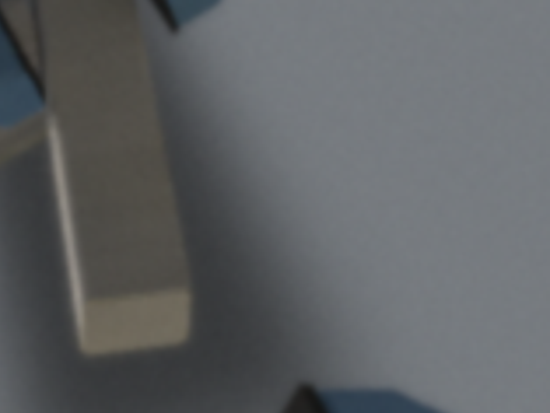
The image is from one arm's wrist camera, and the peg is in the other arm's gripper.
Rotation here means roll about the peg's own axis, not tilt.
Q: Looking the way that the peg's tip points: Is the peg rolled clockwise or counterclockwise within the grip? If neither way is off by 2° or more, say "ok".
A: Counterclockwise
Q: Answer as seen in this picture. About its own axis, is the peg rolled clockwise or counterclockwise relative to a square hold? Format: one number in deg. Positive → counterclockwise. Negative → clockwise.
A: -17
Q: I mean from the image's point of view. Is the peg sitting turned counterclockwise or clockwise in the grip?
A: Clockwise
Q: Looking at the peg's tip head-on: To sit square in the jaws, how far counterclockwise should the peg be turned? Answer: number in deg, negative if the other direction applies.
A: 17
